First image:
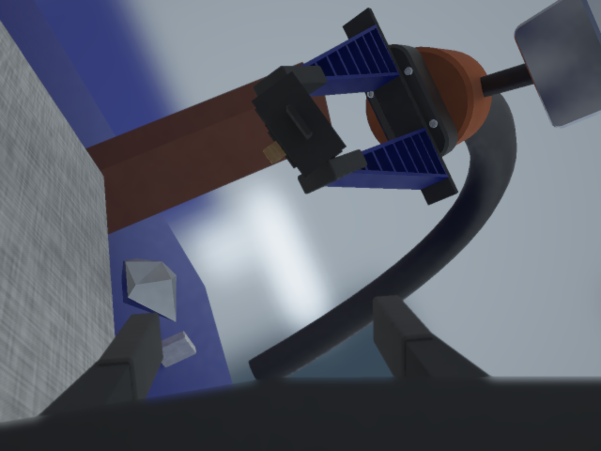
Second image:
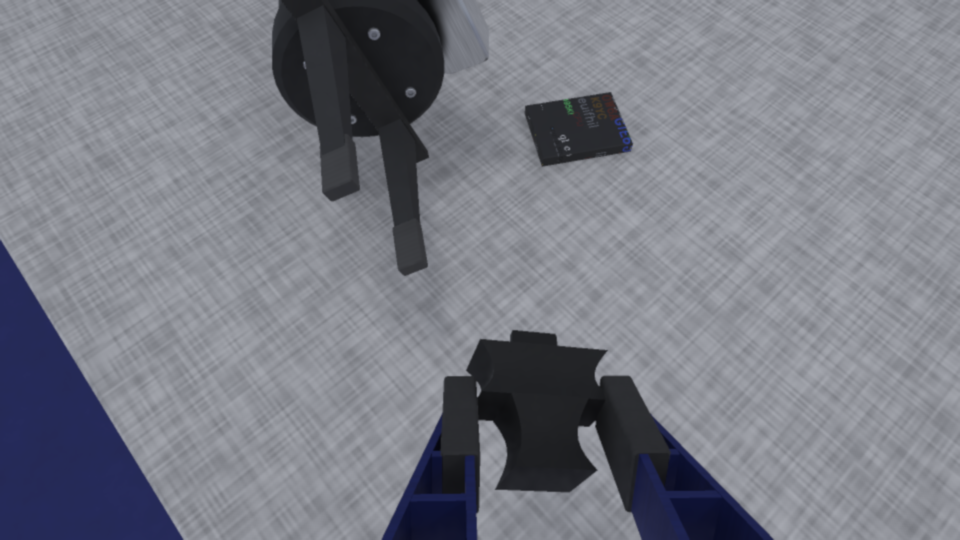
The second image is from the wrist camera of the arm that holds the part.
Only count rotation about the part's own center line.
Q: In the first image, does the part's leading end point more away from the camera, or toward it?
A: Toward
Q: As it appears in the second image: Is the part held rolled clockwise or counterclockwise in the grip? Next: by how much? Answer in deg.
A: 10° clockwise
